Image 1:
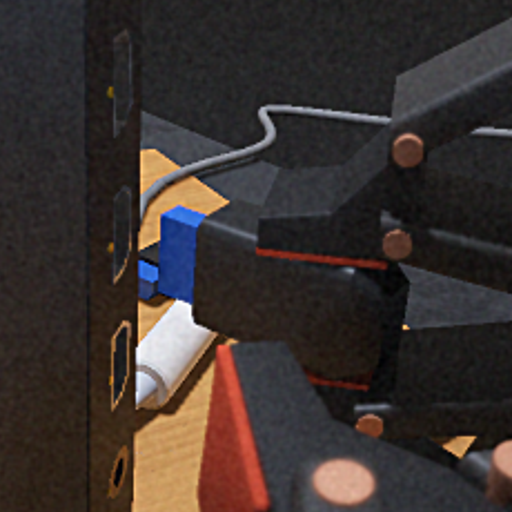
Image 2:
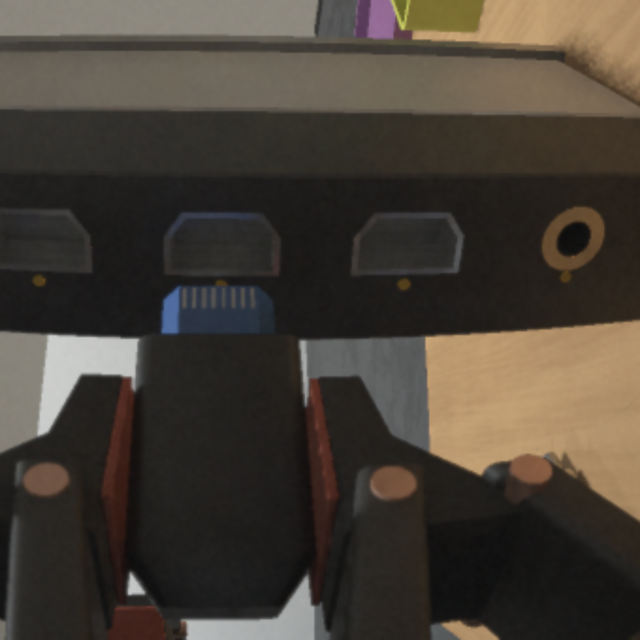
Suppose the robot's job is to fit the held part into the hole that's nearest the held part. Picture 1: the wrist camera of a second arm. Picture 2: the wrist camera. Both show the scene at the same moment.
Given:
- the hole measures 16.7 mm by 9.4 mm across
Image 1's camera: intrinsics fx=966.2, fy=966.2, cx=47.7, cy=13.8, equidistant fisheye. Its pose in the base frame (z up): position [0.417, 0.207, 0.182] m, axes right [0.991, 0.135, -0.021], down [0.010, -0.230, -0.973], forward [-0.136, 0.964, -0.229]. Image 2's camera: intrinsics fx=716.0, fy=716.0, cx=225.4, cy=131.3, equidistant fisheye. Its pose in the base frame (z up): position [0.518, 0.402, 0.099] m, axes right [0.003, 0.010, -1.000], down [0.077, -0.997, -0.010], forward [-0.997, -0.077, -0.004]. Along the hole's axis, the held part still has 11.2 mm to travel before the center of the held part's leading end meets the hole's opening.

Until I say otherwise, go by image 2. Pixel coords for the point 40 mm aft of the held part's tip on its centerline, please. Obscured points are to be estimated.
[220, 568]
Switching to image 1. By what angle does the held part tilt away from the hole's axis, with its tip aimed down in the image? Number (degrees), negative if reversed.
-11
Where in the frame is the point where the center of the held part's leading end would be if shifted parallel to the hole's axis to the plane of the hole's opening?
[116, 237]
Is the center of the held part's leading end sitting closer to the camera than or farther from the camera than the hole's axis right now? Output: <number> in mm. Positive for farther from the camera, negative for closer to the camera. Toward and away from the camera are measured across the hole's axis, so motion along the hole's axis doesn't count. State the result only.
-4
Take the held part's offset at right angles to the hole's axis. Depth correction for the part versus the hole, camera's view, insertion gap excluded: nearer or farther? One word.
farther
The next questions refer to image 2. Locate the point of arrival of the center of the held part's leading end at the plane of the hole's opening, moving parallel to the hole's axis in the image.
[218, 265]
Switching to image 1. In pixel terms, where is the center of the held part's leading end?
[172, 245]
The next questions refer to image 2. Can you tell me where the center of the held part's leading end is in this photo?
[218, 302]
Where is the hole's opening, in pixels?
[222, 244]
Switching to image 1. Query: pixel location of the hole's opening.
[122, 230]
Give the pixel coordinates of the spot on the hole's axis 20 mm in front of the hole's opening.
[223, 244]
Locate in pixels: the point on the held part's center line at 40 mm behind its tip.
[363, 314]
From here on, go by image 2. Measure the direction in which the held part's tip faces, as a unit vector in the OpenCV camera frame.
[-0.01, -0.66, 0.75]
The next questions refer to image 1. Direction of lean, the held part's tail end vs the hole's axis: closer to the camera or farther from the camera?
Closer
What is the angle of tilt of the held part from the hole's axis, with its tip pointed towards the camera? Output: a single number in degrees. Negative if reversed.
-20
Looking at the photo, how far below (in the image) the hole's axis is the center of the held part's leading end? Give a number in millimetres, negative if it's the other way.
1
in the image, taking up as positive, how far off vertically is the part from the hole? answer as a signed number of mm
-1 mm
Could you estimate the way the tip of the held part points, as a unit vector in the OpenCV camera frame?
[-0.72, -0.16, 0.68]
